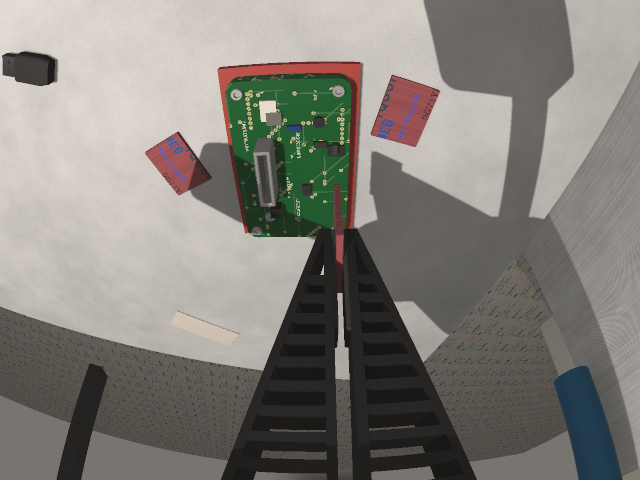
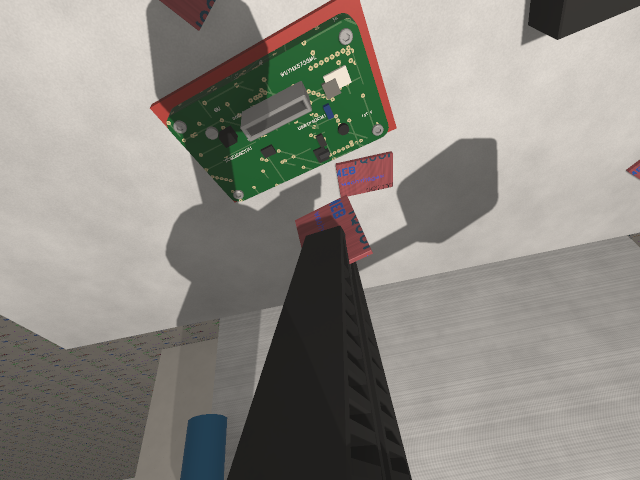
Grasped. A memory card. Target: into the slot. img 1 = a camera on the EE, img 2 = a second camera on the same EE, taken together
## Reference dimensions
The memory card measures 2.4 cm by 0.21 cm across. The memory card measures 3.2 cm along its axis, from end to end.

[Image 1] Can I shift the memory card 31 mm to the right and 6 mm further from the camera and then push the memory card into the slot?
Not yet. That move goes the wrong way. Swing the memory card's rear end 5° further from the camera, pivoting on its leading end. Shift the memory card 31 mm to the left and 6 mm further from the camera. Then slide it straight in.
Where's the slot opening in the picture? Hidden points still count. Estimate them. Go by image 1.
[264, 181]
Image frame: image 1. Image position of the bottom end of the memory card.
[336, 210]
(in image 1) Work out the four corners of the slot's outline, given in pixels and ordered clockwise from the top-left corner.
[257, 156], [265, 156], [271, 203], [263, 204]
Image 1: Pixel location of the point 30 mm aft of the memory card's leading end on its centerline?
[339, 262]
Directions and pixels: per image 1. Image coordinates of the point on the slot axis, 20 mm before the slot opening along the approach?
[258, 208]
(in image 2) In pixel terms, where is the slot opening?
[276, 119]
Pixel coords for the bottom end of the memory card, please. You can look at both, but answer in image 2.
[321, 209]
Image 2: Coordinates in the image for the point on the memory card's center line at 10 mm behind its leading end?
[326, 224]
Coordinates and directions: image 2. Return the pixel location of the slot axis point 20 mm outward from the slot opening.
[278, 146]
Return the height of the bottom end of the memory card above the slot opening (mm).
25 mm
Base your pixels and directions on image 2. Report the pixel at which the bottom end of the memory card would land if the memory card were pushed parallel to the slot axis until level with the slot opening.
[314, 173]
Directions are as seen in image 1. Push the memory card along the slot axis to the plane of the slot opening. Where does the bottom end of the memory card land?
[334, 175]
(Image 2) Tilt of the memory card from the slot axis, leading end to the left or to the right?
Left
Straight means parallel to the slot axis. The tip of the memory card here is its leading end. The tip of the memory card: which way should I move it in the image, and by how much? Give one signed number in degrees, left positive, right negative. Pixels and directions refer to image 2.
-5°
